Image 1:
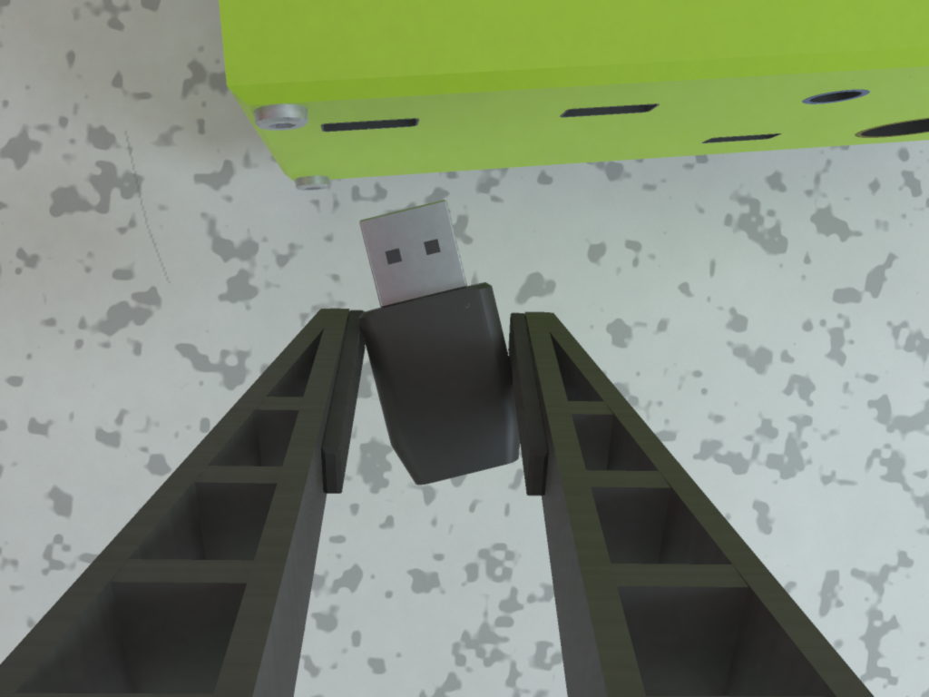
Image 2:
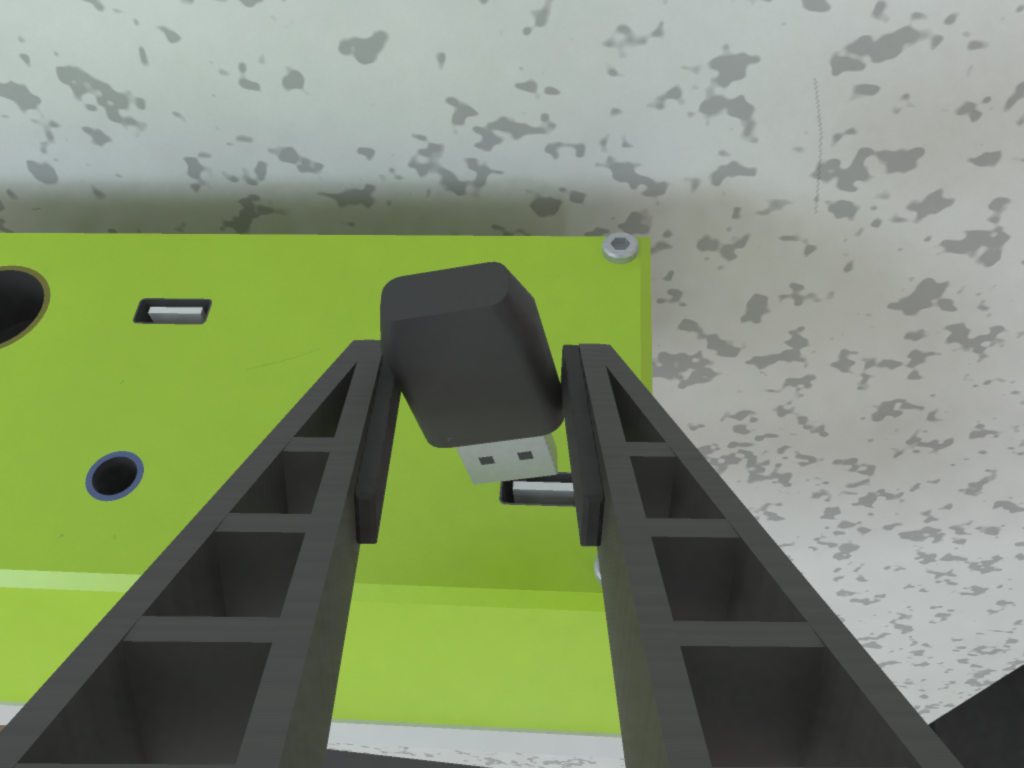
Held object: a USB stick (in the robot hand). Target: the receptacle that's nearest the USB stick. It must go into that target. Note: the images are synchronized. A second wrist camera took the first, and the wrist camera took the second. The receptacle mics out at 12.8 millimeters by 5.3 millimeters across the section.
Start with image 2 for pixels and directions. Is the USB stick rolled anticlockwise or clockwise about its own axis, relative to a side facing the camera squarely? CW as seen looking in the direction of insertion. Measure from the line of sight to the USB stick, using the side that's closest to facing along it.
Clockwise
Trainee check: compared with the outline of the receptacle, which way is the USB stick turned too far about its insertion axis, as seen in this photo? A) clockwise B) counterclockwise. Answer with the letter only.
B
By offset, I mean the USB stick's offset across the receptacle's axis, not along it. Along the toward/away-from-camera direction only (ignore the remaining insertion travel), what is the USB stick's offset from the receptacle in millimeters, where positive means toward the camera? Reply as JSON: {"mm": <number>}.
{"mm": 3.4}
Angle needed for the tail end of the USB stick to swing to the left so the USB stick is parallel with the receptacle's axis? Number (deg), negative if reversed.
-9
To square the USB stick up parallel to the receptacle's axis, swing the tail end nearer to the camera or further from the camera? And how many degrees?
2° nearer
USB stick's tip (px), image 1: [403, 210]
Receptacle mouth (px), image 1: [370, 124]
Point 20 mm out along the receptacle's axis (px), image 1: [382, 270]
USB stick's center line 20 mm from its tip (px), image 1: [438, 354]
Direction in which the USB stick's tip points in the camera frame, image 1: [-0.24, -0.97, -0.09]
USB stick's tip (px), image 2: [515, 466]
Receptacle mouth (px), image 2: [544, 488]
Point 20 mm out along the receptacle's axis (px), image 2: [538, 413]
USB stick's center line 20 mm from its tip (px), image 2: [479, 380]
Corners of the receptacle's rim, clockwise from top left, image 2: [503, 472], [587, 474], [586, 505], [500, 502]
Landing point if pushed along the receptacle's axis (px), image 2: [520, 510]
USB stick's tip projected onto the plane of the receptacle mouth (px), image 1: [395, 117]
